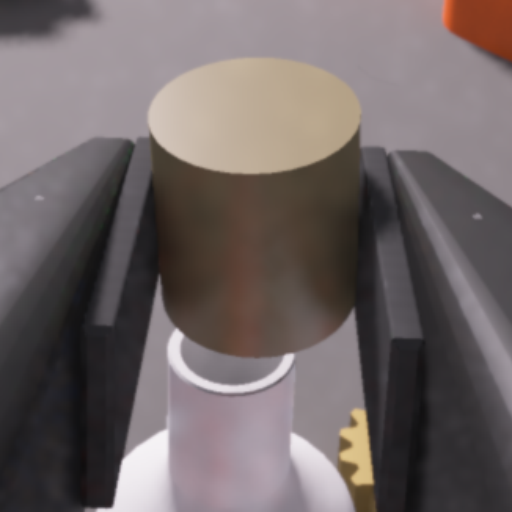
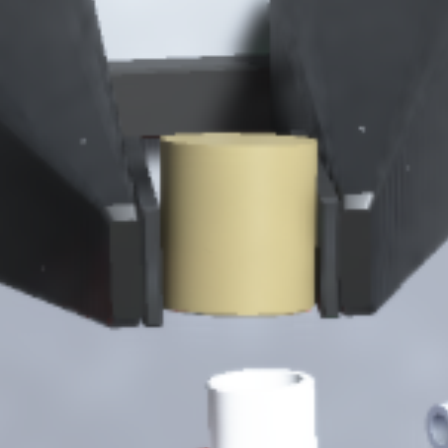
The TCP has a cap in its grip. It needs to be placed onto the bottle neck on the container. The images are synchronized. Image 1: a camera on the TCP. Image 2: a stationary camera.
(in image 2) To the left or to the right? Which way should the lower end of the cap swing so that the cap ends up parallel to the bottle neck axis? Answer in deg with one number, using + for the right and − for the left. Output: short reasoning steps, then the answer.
Lower end at (236, 307)
10 mm back along its center line: (237, 217)
If it were straight, that would be at (232, 218)
The difference has a component of 4.7 px to the right
At about 9.11 px/mm, that's 4.7 / 9.11 = 0.5 mm
Its top leans asin(0.5 / 10) = 3° that way, so its lower end points to the left
=> 3
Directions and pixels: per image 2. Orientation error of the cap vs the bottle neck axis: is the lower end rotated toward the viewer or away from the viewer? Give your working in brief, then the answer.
Lower end at (236, 307)
10 mm back along its center line: (237, 217)
If it were straight, that would be at (232, 218)
The difference has a component of 0.9 px away from the viewer
At about 1.47 px/mm, that's 0.9 / 1.47 = 0.6 mm
Its top leans asin(0.6 / 10) = 3° that way, so its lower end points toward the viewer
=> toward
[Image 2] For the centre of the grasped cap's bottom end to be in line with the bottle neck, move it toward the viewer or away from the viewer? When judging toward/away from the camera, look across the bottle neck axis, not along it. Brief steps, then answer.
Image 2: lower end at (236, 307), bottle neck at (260, 379)
Image 1: lower end at (259, 288), bottle neck at (232, 347)
Let g be the gap along the axis, d the offset away from image 2's camera, and s the offset to the right in image 2
s ≈ -2.4 mm
In image 2 it looks 8.2 mm out along the axis: 0.98 g + 0.21 d = 8.2
In image 1 it looks 5.0 mm out along the axis: 0.75 g - 0.65 d + 0.07 s = 5.0
Solving: g = 8.1 mm, d = 1.4 mm
=> toward
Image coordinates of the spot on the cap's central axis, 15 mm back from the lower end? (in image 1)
(255, 147)
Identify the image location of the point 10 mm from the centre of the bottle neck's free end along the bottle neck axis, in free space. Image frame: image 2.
(257, 291)
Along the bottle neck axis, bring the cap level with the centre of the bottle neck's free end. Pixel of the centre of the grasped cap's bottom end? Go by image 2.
(238, 378)
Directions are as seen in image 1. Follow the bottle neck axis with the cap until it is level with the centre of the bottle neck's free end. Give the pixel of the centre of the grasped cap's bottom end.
(256, 360)
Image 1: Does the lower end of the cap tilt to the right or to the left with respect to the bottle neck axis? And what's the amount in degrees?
right, 3°
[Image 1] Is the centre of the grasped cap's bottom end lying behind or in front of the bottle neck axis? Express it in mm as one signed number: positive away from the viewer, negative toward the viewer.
-1.6
